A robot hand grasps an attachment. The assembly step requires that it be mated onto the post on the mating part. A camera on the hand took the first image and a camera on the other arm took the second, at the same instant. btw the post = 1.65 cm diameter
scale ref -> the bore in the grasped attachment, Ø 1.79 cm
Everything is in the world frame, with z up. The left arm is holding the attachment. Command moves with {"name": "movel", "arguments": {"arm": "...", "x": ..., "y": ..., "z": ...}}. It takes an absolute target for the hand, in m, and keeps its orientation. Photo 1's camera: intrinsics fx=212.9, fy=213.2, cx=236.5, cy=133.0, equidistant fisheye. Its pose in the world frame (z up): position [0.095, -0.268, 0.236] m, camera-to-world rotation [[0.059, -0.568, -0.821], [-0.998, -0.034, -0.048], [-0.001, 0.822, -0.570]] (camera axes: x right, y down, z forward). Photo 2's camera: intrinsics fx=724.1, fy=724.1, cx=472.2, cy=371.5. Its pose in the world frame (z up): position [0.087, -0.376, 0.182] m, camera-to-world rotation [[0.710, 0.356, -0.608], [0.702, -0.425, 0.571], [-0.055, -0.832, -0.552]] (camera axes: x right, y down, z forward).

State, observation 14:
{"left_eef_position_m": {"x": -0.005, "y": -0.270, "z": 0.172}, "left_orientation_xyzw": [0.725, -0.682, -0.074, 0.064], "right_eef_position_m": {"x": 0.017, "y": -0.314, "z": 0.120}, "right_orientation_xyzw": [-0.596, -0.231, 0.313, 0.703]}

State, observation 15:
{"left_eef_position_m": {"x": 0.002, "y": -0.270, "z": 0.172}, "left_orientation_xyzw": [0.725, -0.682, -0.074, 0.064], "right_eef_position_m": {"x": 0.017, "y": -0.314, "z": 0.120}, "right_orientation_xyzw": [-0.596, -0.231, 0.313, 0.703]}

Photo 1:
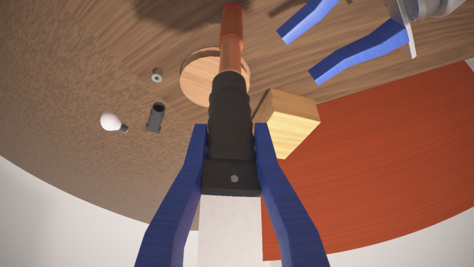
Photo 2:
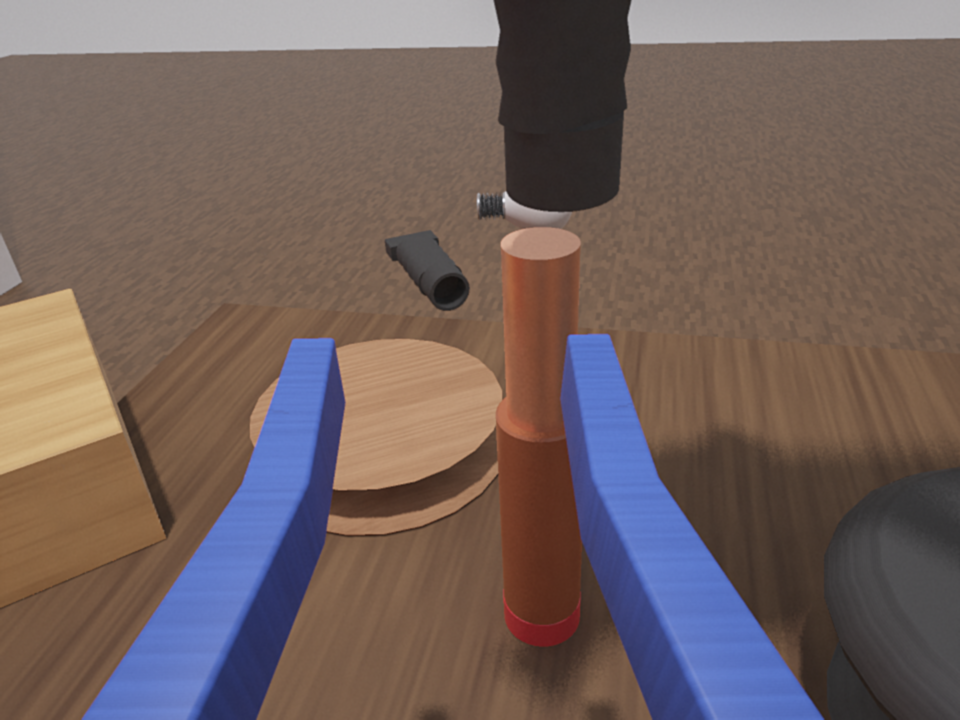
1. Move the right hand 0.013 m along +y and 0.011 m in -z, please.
{"name": "movel", "arguments": {"arm": "right", "x": 0.017, "y": -0.301, "z": 0.109}}
